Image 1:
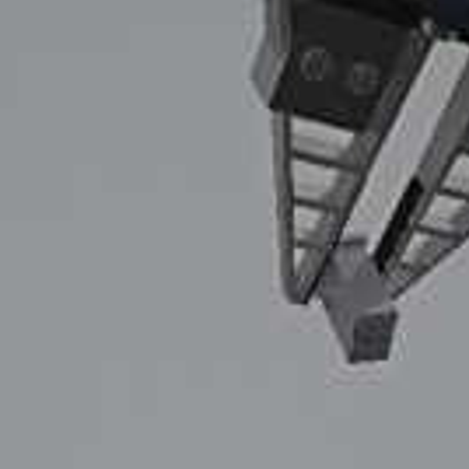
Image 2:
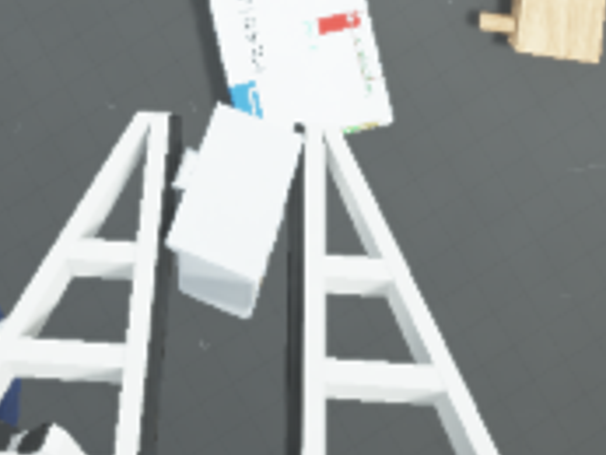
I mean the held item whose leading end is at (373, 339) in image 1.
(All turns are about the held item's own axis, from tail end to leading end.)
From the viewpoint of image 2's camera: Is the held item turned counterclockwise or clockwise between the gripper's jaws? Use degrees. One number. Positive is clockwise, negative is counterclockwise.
17

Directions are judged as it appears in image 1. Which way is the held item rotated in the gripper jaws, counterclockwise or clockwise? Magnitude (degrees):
17° counterclockwise

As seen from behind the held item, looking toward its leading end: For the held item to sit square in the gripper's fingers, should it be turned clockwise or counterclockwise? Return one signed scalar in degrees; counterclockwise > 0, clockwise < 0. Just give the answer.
17
